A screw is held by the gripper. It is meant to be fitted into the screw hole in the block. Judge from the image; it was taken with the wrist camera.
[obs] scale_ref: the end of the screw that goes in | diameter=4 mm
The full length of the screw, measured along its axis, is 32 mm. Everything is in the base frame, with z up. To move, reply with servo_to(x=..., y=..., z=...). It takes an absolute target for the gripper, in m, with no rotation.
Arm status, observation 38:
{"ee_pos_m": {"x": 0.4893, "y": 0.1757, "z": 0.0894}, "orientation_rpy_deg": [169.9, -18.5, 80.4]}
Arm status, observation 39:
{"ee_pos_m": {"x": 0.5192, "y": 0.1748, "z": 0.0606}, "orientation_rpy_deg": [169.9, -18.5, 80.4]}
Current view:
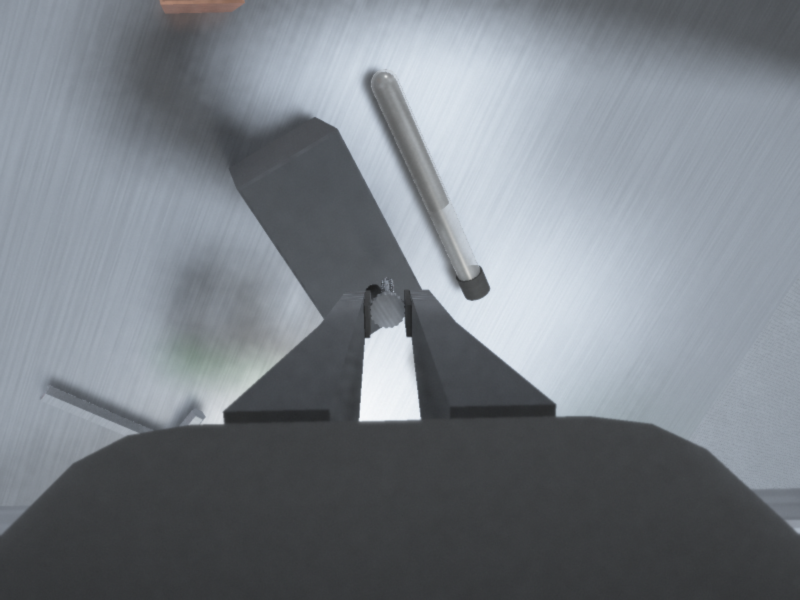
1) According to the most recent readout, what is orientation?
[169.9, -18.5, 80.4]
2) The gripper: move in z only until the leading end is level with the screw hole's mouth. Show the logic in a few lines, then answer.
Now at {"x": 0.5192, "y": 0.1748, "z": 0.0606}
Move by {"x": 0.0000, "y": 0.0000, "z": -0.0069}
x: 0.5192 + 0.0000 = 0.5192
y: 0.1748 + 0.0000 = 0.1748
z: 0.0606 - 0.0069 = 0.0537
Final answer: servo_to(x=0.5192, y=0.1748, z=0.0537)
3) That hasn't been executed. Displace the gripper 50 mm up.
servo_to(x=0.5192, y=0.1748, z=0.1106)
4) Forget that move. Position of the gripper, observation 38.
{"x": 0.4893, "y": 0.1757, "z": 0.0894}
